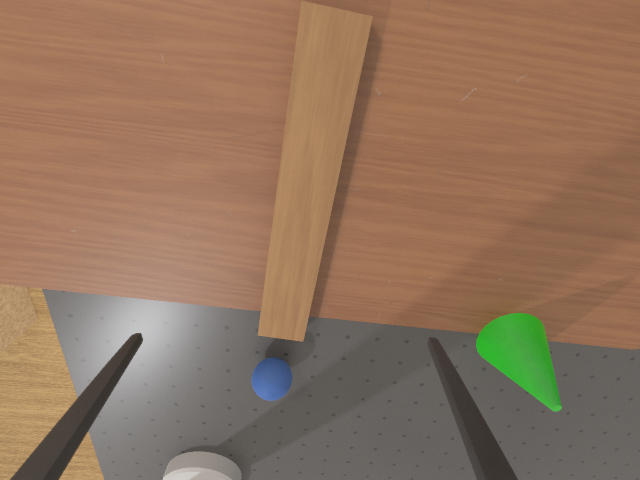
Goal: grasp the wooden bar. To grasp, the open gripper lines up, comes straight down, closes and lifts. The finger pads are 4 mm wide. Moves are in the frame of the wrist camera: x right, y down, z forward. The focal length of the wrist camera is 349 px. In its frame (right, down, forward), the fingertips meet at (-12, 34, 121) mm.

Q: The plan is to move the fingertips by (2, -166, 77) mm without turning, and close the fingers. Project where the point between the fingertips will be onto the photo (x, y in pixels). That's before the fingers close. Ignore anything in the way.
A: (302, 8)

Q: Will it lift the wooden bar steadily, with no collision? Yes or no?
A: No

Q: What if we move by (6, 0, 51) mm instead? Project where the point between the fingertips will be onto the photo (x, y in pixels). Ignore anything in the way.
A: (307, 309)

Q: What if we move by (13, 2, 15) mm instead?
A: (323, 333)
